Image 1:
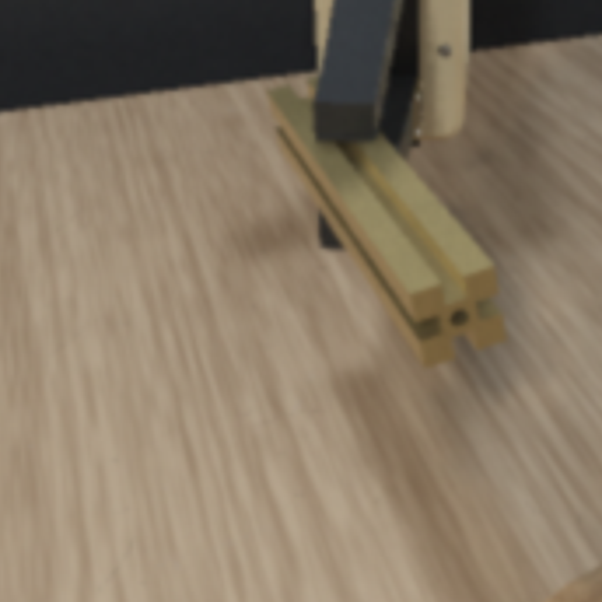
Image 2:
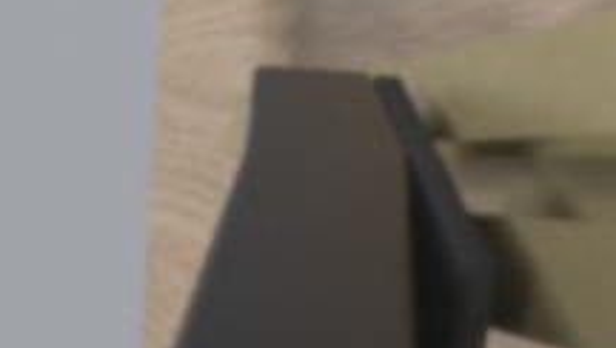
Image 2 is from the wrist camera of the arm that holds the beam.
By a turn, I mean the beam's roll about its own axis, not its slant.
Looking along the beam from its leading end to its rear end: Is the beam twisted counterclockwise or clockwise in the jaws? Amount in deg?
counterclockwise, 8°

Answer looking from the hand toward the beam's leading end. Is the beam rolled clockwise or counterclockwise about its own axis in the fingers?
clockwise

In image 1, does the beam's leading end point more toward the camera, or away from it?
toward
